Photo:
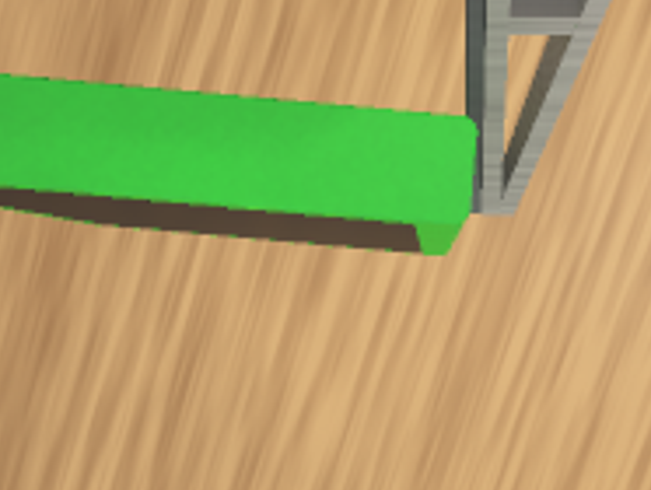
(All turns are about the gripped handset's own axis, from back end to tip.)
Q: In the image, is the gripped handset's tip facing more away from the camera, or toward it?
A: Away
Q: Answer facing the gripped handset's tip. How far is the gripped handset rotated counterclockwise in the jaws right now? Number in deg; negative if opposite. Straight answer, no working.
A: +5
